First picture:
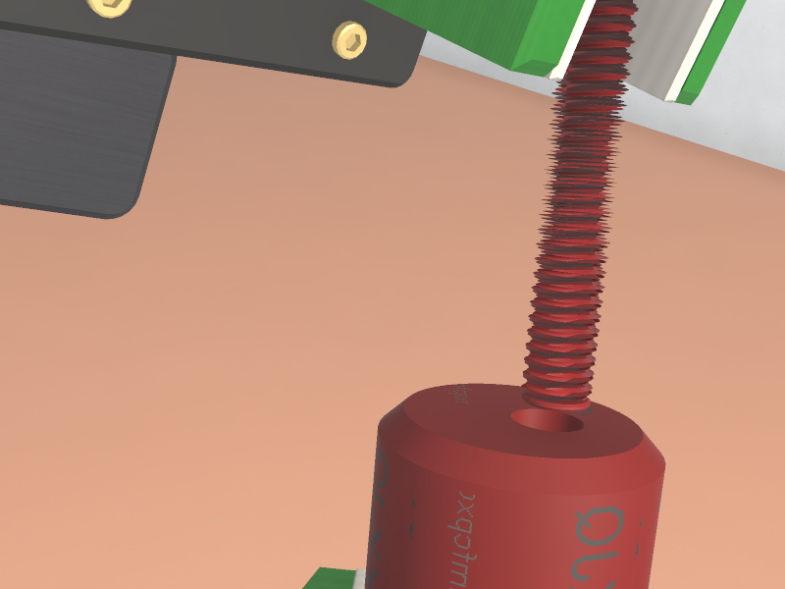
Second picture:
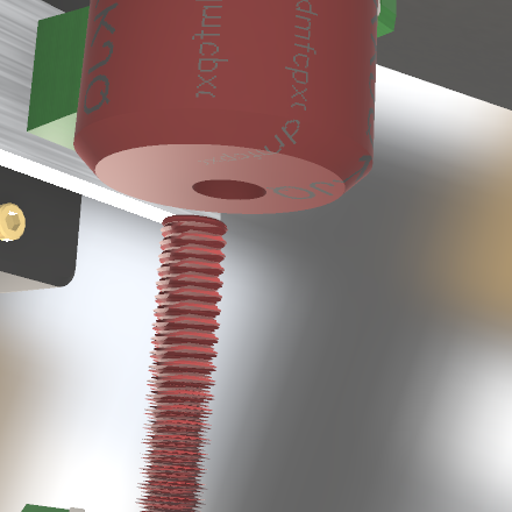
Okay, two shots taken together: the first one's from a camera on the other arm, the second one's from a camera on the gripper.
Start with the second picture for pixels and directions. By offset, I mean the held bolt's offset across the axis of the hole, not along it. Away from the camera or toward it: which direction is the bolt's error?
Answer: Away from the camera.

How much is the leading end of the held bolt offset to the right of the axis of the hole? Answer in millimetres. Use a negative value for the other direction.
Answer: -2.8

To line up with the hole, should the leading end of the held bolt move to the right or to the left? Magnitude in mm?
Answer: Right, 2.8 mm
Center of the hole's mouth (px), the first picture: [547, 420]
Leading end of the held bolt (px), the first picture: [554, 401]
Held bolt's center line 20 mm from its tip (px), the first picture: [582, 161]
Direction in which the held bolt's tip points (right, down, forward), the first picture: [-0.08, 0.98, 0.16]
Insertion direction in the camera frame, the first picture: [-0.08, 0.98, 0.16]
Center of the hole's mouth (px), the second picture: [229, 190]
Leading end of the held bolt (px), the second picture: [194, 222]
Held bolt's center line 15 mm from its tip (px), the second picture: [180, 393]
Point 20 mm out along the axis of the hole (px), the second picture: [212, 424]
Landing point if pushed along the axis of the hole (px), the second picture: [196, 193]
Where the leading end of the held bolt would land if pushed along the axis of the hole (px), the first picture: [551, 432]
